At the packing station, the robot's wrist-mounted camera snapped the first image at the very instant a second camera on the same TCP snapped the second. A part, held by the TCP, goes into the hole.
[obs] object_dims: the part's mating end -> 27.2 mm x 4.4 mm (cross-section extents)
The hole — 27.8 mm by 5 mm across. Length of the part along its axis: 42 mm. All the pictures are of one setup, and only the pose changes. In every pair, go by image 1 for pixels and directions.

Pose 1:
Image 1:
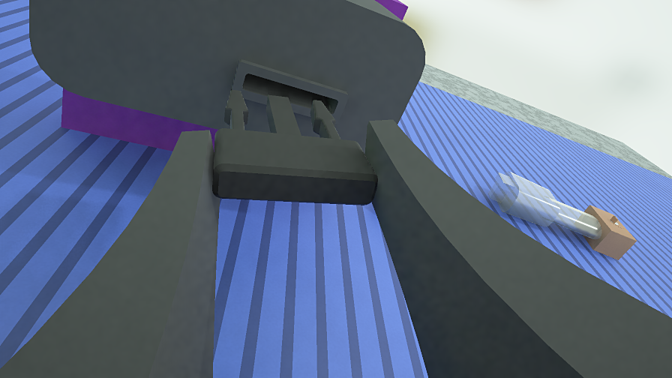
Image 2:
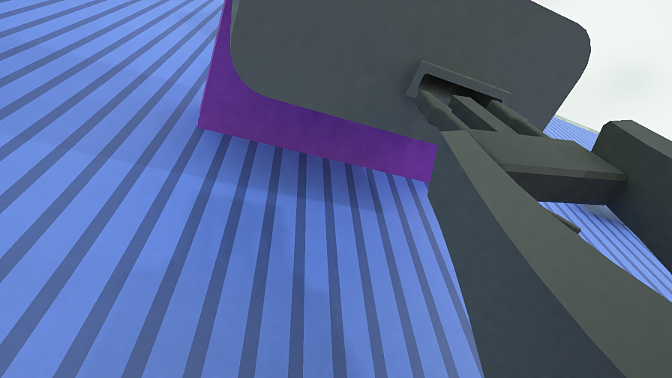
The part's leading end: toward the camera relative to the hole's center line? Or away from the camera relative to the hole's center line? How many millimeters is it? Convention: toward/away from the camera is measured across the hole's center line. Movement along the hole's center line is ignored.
toward, 1.8 mm
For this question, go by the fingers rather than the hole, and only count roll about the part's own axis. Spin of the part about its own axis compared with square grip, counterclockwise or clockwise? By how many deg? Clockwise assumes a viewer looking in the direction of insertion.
clockwise, 11°
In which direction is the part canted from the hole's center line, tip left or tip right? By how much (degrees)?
left, 2°
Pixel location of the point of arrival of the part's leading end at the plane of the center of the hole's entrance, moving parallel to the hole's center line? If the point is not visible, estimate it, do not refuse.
(274, 92)
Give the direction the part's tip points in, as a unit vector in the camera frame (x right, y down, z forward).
[-0.22, -0.54, 0.81]

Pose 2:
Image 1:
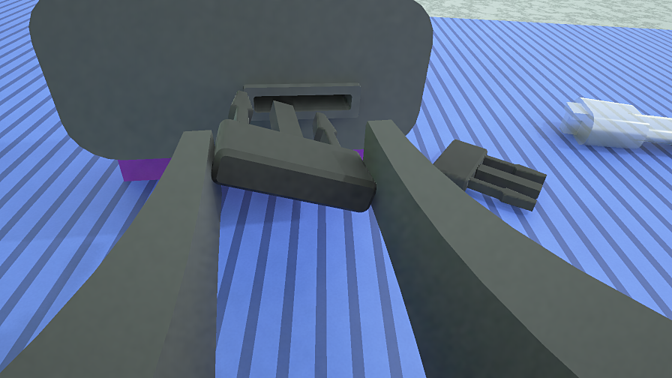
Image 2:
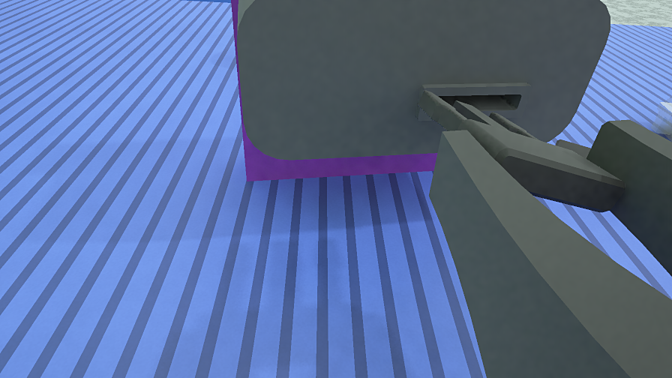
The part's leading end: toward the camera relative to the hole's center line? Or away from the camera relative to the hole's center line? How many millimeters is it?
toward, 1.5 mm
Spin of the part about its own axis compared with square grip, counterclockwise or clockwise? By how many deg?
clockwise, 19°
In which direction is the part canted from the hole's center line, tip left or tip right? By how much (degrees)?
left, 2°
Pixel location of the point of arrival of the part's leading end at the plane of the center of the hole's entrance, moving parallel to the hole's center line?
(279, 103)
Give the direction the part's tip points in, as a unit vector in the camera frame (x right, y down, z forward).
[-0.19, -0.49, 0.85]
